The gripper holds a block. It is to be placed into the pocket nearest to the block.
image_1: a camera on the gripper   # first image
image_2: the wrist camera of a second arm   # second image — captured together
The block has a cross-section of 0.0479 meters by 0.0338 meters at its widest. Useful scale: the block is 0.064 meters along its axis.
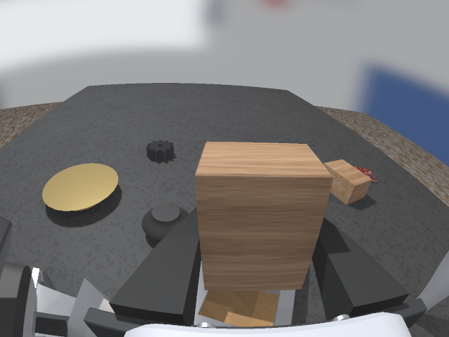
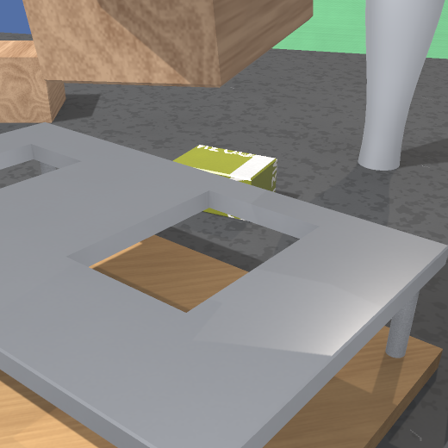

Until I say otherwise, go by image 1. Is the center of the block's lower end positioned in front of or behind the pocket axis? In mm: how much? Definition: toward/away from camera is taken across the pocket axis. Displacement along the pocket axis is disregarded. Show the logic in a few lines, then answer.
Image 1: lower end at (251, 267), pocket at (241, 303)
Image 2: lower end at (191, 47), pocket at (199, 240)
Let g be the gap along the axis, d the offset away from image 1's camera, and s the offset to the right in image 1
s ≈ -0.2 mm
In image 1 it looks 20.8 mm out along the axis: 0.48 g + 0.88 d = 20.8
In image 2 it looks 36.8 mm out along the axis: 0.89 g + 0.3 d + 0.34 s = 36.8
Solving: g = 41.0 mm, d = 1.3 mm
Answer: 1.3 mm behind
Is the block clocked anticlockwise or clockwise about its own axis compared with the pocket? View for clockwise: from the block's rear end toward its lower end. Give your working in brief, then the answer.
Across its lower end, its midline runs from (208, 266) to (293, 265)
Matched to the pocket, that would run from (210, 258) to (294, 273)
So it's rolled about 14° anticlockwise
Answer: Anticlockwise
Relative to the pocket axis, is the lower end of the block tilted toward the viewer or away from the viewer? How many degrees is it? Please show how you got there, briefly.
If it were straight, the block would be seen about 38° from end-on
It's seen about 41° from end-on
Its rear end leans 41 - 38 = 3° away from the viewer, so its lower end points toward the viewer
Answer: 3 deg toward
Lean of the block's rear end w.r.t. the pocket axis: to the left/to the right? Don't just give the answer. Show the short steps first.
Lower end at (251, 267)
50 mm back along its center line: (259, 187)
If it were straight, that would be at (271, 193)
The difference has a component of 13.0 px to the left
At about 2.4 px/mm, that's 13.0 / 2.4 = 5.4 mm
Its rear end leans asin(5.4 / 50) = 6° that way, so its lower end points to the right
Answer: Left
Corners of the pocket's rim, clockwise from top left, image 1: (214, 274), (280, 291), (272, 334), (197, 314)
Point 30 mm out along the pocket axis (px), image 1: (248, 279)
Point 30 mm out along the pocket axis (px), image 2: (198, 106)
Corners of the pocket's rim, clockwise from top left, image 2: (65, 256), (209, 190), (319, 226), (186, 312)
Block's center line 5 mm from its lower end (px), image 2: (188, 19)
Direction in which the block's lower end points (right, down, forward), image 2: [0.09, 0.80, 0.59]
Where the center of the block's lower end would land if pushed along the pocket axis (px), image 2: (194, 239)
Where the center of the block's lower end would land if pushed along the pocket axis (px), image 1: (241, 301)
